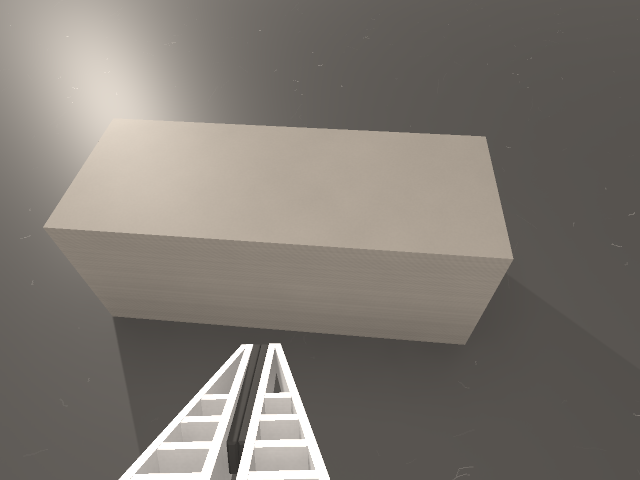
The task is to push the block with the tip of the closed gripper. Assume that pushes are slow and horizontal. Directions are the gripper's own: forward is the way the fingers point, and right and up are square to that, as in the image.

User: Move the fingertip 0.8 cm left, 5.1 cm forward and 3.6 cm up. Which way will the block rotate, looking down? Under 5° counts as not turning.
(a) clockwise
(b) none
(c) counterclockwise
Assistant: a
